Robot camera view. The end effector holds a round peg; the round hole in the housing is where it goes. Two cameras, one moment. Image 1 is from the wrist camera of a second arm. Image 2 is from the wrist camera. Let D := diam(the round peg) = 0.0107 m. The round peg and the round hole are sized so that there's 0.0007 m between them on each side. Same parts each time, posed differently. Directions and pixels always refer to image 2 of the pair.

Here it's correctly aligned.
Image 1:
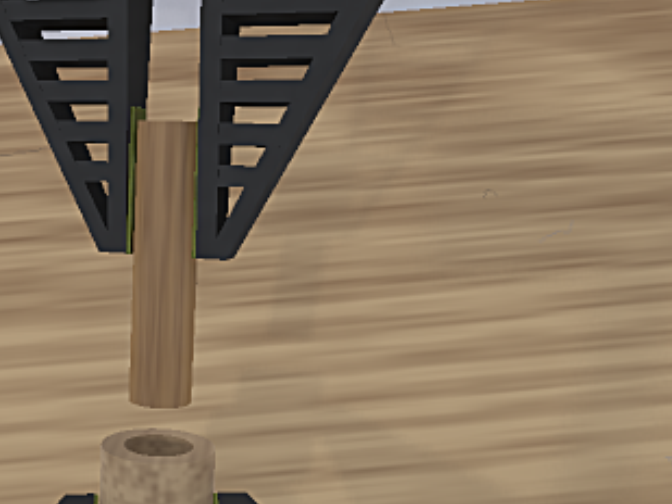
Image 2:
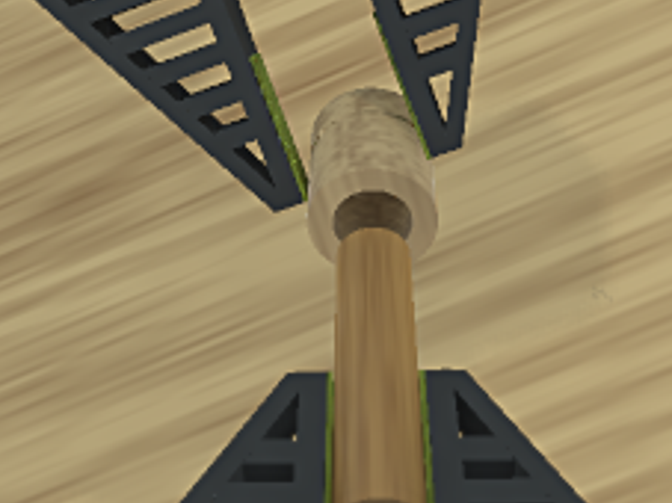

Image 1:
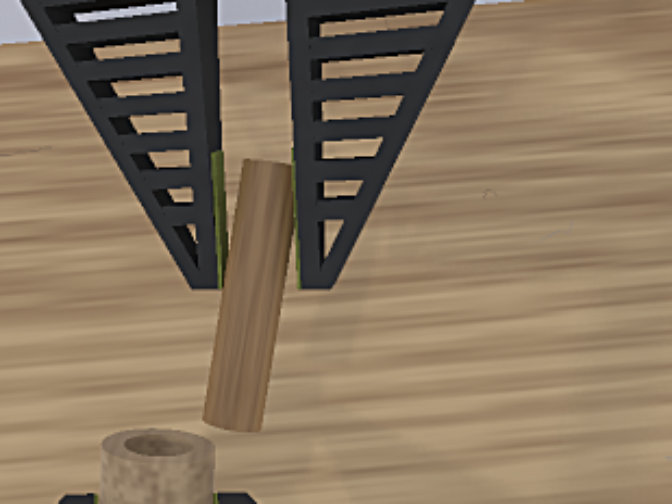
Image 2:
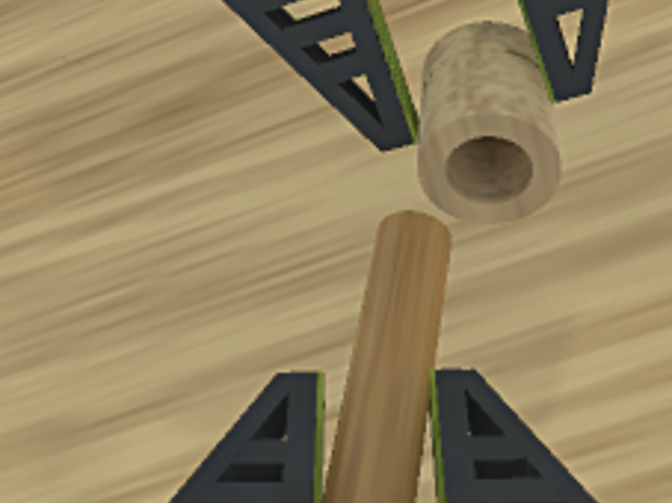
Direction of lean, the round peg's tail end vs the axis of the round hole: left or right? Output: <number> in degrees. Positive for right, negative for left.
-5.2
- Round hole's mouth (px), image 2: (488, 170)
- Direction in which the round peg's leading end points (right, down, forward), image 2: [0.17, -0.62, 0.76]

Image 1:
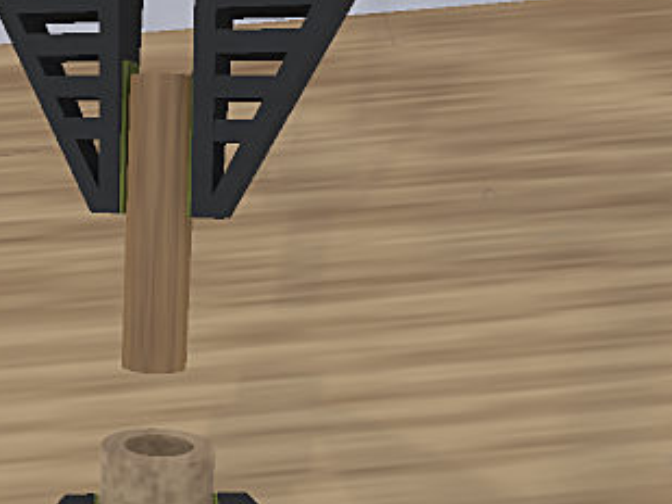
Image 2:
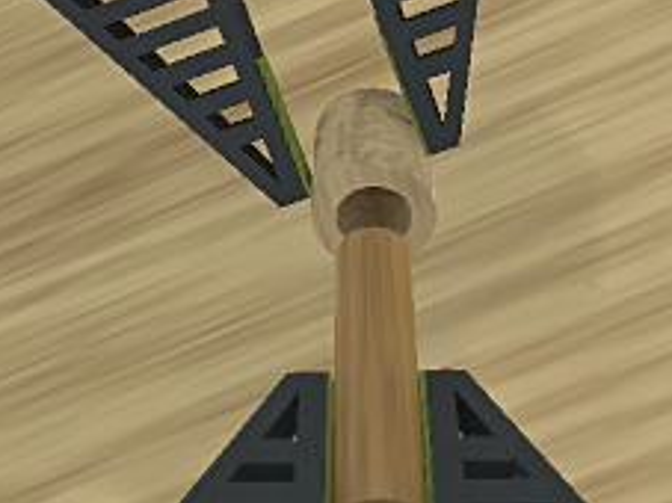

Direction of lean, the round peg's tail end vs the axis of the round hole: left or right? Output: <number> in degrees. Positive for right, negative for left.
0.0
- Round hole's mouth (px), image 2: (373, 217)
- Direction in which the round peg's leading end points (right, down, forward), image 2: [0.01, -0.50, 0.87]

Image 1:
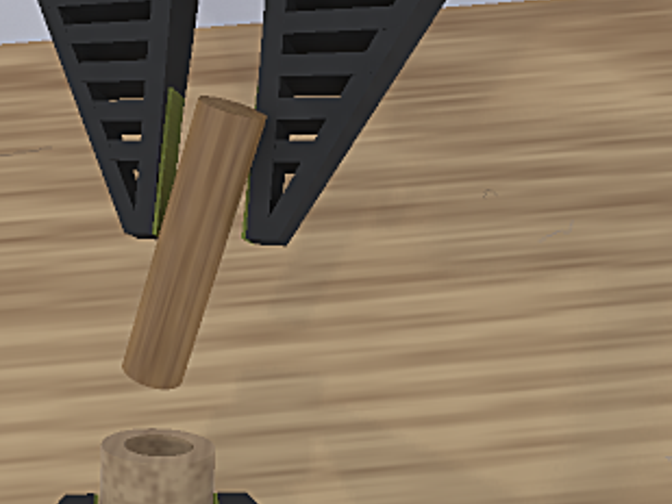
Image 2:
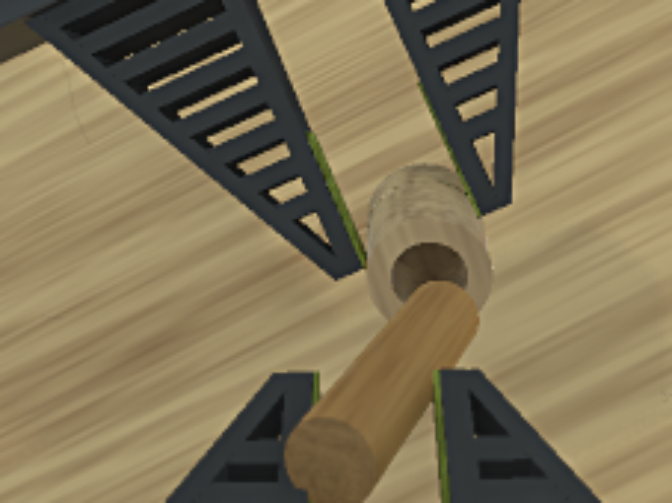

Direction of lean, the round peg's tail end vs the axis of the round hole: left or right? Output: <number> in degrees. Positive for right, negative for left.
-17.2
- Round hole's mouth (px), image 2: (429, 277)
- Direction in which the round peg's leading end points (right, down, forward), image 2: [0.34, -0.14, 0.93]

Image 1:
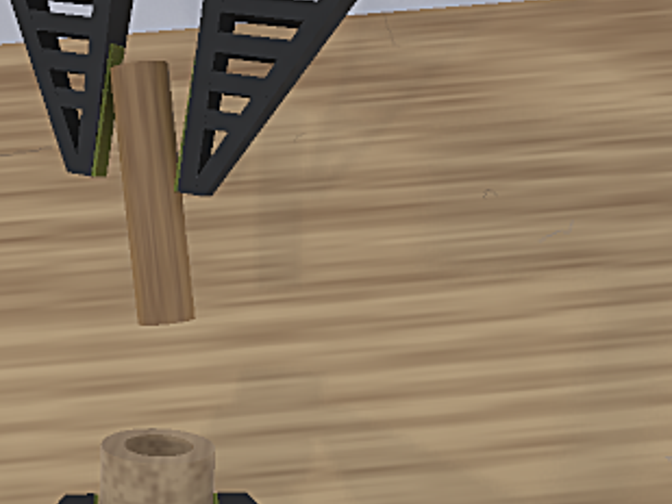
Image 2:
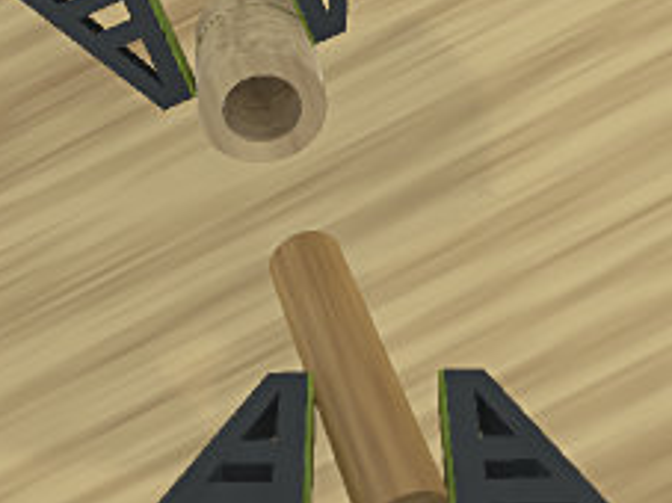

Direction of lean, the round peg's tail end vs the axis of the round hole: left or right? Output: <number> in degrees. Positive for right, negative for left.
+8.8
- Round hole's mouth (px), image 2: (262, 109)
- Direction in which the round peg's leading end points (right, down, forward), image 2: [-0.27, -0.48, 0.84]

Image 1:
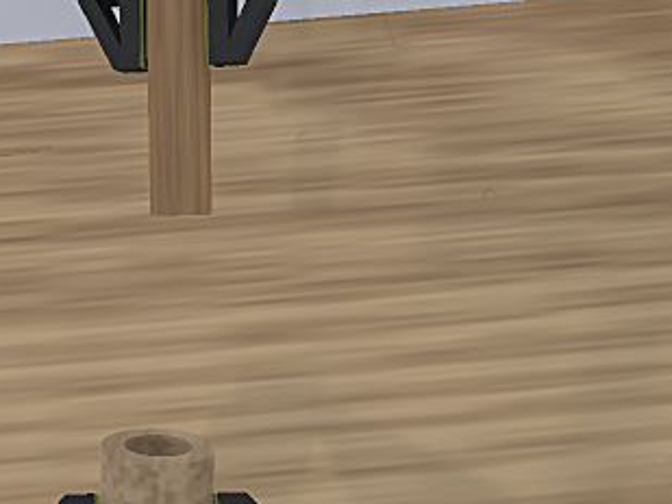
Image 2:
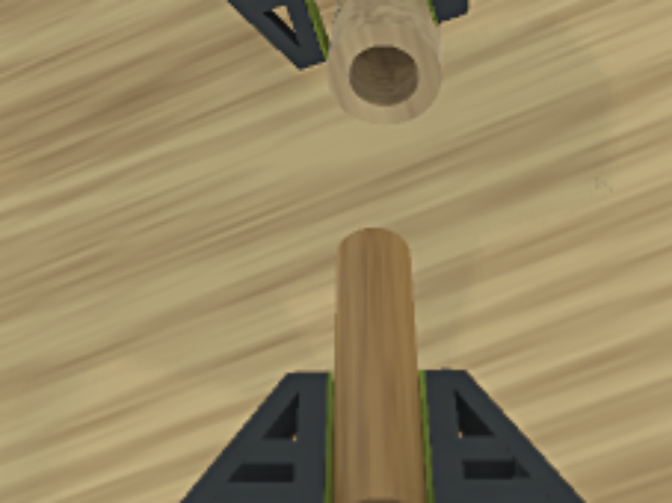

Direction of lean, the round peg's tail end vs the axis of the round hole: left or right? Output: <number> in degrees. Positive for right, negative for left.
+3.3
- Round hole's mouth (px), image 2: (383, 76)
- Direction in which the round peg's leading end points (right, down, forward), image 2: [0.01, -0.49, 0.87]
